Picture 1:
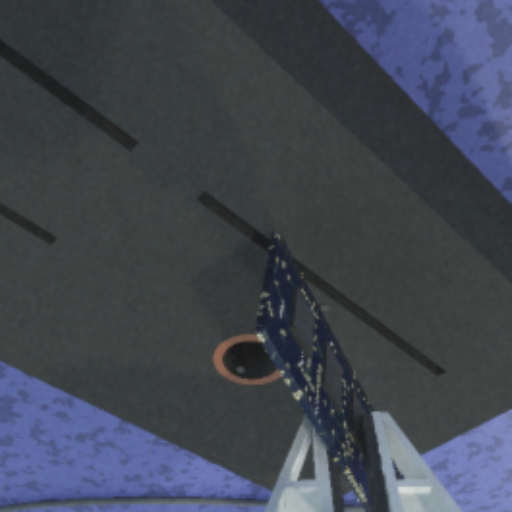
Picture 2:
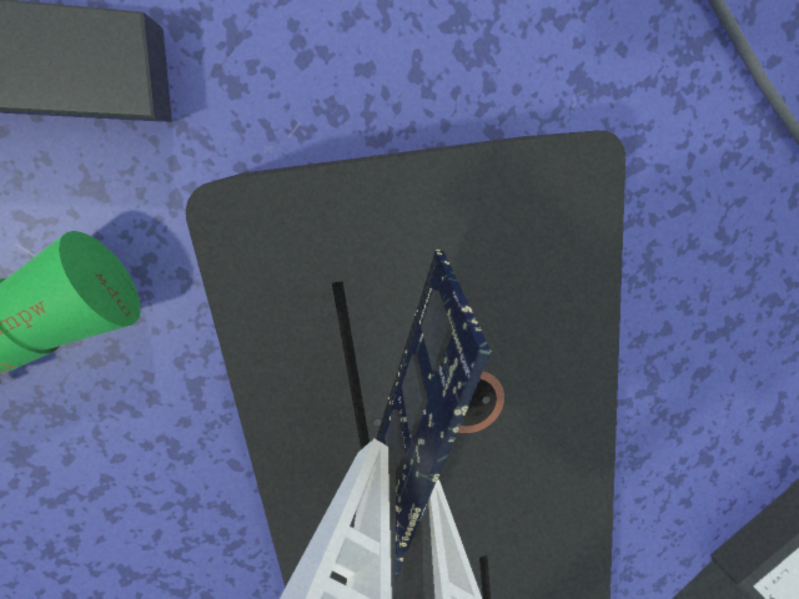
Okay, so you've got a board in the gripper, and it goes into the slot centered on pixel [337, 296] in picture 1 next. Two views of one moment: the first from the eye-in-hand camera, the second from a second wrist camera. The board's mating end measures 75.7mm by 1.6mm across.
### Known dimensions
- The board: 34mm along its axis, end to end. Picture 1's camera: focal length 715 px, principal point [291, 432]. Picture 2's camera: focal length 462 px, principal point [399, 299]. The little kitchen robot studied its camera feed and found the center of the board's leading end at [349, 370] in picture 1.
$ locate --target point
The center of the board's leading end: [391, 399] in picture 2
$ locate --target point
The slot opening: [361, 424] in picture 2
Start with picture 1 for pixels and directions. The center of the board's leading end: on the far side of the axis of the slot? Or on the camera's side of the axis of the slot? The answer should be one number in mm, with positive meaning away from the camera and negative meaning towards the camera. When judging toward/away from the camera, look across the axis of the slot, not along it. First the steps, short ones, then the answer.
Picture 1: leading end at [349, 370], slot at [337, 296]
Picture 2: leading end at [391, 399], slot at [361, 424]
Let g be the gap along the axis, d the offset away from picture 1's camera, and s the offset to the right in picture 1
s ≈ 1.5 mm
In picture 1 it looks 16.8 mm out along the axis: 0.69 g + 0.72 d = 16.8
In picture 2 it looks -4.2 mm out along the axis: 0.54 g - 0.64 d - 0.54 s = -4.2
Solving: g = 10.0 mm, d = 13.7 mm
Final answer: 13.7

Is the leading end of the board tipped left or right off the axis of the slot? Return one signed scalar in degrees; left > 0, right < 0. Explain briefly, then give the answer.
Leading end at [349, 370]
30 mm back along its center line: [349, 464]
If it were straight, that would be at [357, 482]
The difference has a component of 7.1 px left
At about 4.98 px/mm, that's 7.1 / 4.98 = 1.4 mm
Its tail end leans asin(1.4 / 30) = 3° that way, so its leading end points right
Final answer: -3

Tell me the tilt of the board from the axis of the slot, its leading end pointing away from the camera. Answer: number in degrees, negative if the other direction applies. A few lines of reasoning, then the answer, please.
If it were straight, the board would be seen about 49° from end-on
It's seen about 38° from end-on
Its tail end leans 49 - 38 = 11° towards the camera, so its leading end points away from the camera
Final answer: 11

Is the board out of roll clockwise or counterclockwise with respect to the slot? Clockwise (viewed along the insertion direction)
Clockwise

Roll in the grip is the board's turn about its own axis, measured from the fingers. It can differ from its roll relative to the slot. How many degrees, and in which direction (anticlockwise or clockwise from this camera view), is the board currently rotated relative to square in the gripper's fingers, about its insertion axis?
27°, anticlockwise

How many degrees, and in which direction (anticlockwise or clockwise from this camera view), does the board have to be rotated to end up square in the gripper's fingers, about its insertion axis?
27°, clockwise
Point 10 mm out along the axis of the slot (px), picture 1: [339, 329]
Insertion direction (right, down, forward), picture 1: [-0.01, -0.81, 0.58]
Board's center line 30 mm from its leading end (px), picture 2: [406, 515]
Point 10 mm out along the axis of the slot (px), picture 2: [365, 448]
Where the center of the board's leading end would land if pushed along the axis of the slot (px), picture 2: [385, 379]
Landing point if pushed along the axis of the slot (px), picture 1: [347, 338]
